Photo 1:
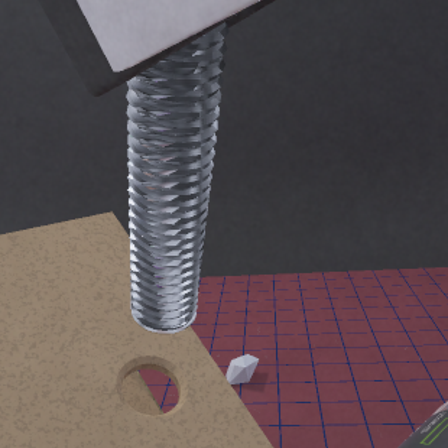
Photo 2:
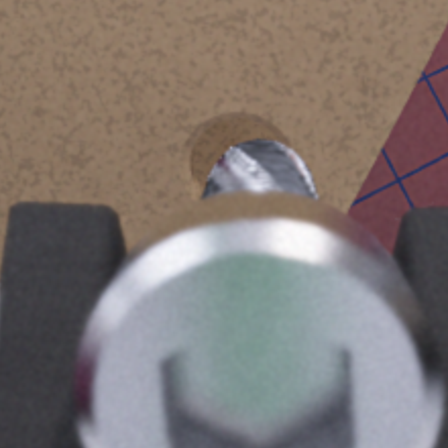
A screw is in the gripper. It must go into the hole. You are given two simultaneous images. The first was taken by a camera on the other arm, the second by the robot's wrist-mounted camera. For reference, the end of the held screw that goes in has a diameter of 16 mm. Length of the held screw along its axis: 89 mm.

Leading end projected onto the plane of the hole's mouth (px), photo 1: (147, 367)
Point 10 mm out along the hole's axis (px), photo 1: (159, 365)
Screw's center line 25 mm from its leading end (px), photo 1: (167, 226)
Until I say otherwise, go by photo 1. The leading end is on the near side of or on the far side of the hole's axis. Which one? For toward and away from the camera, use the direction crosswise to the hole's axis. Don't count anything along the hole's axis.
Far side
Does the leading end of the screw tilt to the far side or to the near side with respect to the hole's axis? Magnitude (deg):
3° to the near side
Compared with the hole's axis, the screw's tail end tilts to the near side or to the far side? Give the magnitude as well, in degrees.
3° to the far side
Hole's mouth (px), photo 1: (152, 385)
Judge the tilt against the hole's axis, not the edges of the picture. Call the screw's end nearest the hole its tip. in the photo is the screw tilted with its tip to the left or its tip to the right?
right
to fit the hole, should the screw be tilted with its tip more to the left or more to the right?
left
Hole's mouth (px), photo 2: (237, 166)
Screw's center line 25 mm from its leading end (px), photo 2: (259, 222)
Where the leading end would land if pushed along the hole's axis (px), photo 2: (260, 141)
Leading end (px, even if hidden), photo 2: (260, 190)
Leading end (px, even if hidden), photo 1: (163, 312)
